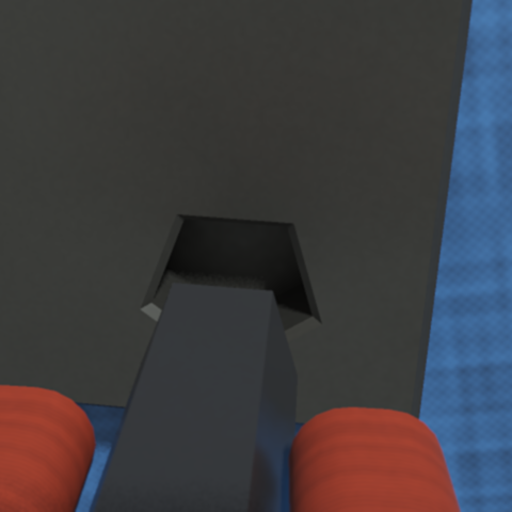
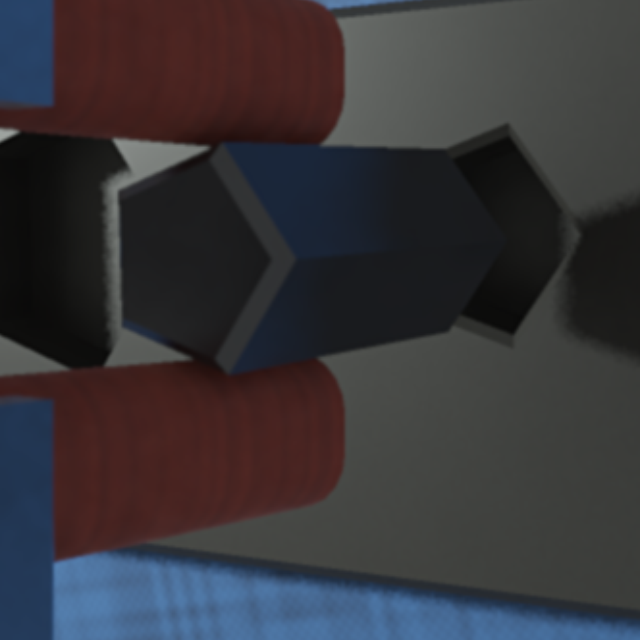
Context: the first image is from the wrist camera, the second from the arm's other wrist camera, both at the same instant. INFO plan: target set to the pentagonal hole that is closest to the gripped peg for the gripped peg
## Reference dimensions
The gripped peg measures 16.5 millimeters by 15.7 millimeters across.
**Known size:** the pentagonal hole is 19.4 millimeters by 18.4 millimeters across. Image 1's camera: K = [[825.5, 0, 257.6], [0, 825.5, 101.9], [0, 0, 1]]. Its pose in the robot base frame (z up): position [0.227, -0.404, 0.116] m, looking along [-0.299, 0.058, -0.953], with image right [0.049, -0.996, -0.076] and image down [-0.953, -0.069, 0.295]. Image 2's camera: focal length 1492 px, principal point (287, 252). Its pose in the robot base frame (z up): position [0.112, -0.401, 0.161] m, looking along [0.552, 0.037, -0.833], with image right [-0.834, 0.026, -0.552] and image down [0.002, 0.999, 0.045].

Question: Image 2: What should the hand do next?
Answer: It's lined up and straight, so slide it straight in.
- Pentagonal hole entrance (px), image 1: (231, 290)
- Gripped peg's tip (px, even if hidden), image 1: (221, 341)
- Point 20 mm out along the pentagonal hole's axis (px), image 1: (209, 399)
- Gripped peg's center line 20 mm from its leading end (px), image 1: (192, 480)
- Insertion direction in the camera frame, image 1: [0.08, -0.29, 0.95]
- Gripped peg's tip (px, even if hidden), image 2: (425, 240)
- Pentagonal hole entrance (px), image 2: (477, 236)
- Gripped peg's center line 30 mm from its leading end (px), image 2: (234, 255)
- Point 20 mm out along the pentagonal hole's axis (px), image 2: (374, 244)
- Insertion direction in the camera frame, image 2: [0.55, -0.05, 0.83]
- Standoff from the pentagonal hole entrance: 10.5 mm
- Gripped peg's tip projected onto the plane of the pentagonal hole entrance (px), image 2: (476, 236)
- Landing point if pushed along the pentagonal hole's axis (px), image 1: (231, 289)
